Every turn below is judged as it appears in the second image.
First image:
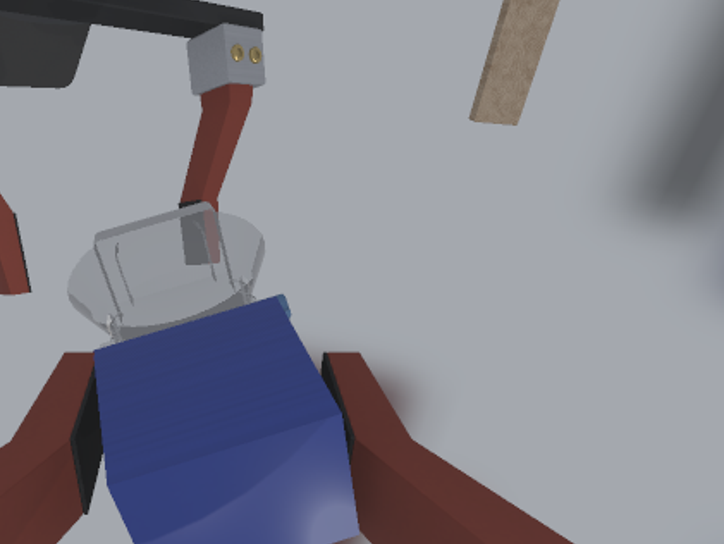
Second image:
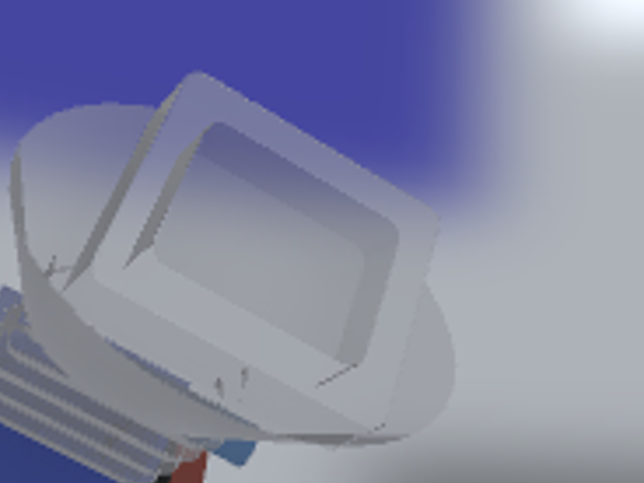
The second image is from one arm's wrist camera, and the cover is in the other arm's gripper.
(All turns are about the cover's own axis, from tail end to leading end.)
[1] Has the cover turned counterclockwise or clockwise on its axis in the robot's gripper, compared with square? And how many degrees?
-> Clockwise, 14 degrees
